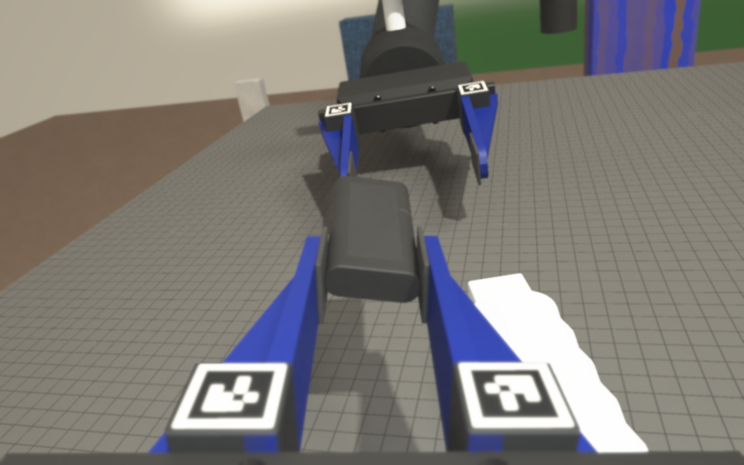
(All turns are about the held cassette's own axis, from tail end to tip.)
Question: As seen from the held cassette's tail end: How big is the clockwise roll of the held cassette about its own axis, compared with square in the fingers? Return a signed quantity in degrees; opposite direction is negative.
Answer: +8
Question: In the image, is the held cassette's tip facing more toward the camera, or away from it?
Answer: away
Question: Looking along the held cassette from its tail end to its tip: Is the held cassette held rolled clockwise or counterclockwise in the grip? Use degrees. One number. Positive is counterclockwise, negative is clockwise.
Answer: -8
